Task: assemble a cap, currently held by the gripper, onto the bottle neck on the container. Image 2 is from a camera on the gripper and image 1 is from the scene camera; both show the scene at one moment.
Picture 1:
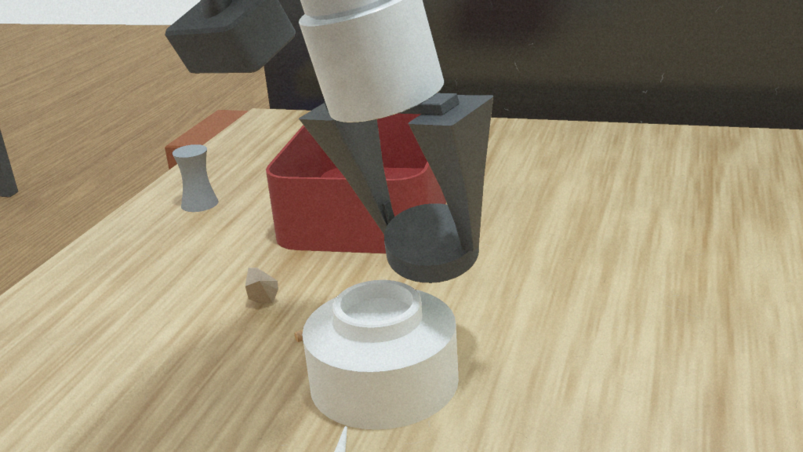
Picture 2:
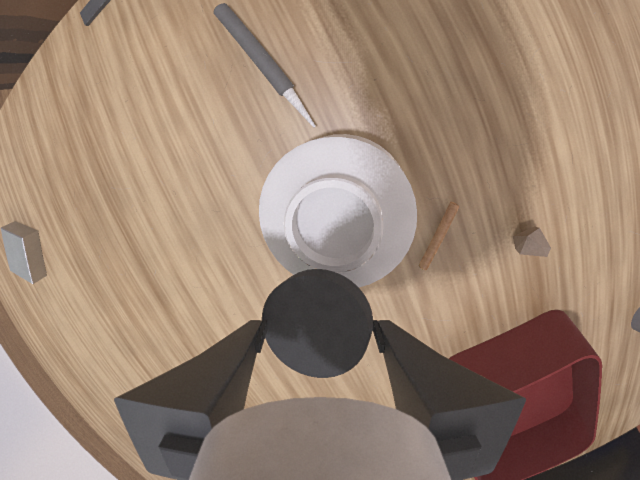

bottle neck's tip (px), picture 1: (376, 301)
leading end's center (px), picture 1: (432, 251)
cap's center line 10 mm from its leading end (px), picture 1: (431, 237)
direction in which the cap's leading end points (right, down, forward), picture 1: [0.09, 0.76, 0.64]
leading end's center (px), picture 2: (321, 319)
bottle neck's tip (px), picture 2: (332, 228)
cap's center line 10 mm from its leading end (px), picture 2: (315, 327)
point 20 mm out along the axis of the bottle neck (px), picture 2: (326, 243)
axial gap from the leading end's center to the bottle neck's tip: 12.9 mm
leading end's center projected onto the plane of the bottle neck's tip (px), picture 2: (324, 306)
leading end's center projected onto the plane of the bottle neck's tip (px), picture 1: (433, 270)
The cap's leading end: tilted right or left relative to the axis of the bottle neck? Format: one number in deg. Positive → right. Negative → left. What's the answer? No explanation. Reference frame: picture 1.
+2
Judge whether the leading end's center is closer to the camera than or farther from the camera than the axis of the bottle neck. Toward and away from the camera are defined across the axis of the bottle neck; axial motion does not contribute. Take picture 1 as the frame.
farther
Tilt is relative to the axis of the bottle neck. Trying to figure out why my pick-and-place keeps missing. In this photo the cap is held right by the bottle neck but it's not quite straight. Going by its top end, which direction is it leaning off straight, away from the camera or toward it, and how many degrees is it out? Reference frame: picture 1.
Toward the camera, 14°
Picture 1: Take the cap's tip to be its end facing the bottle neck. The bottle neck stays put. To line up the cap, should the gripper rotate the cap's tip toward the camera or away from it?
Rotate the tip 14° toward the camera.
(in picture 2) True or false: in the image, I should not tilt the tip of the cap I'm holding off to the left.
False
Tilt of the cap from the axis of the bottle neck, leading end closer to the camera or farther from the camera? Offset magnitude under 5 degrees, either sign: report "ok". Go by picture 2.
farther
